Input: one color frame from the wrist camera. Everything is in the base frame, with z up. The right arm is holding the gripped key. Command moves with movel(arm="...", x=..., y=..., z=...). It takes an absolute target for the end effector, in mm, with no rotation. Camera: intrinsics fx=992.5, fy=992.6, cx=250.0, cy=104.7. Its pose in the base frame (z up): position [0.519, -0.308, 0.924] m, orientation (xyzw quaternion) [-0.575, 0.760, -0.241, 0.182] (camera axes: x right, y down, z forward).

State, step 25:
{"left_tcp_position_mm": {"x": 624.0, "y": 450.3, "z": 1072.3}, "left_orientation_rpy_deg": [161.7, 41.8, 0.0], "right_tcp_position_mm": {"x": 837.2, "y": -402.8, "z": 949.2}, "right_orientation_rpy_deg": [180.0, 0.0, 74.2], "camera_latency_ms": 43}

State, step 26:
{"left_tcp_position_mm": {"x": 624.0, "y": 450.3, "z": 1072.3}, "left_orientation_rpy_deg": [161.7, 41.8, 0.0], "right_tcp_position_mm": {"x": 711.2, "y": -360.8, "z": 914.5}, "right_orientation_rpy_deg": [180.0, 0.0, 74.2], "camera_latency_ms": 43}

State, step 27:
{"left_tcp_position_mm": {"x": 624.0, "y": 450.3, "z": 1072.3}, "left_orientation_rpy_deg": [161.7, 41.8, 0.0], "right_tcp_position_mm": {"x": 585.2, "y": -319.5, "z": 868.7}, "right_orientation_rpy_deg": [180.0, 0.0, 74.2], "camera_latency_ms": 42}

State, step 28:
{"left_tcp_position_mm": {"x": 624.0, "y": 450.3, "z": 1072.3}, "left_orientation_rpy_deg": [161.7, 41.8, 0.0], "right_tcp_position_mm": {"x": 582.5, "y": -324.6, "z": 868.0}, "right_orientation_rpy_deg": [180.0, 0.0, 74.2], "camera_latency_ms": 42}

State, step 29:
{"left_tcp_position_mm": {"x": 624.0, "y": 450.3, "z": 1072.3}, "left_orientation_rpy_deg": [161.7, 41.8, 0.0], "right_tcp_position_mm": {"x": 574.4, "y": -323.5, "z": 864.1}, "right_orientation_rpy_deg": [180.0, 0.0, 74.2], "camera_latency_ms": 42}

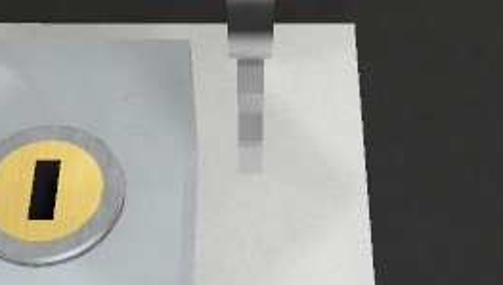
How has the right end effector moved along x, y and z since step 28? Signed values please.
{"x": -8.1, "y": 1.1, "z": -3.9}
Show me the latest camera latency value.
42 ms
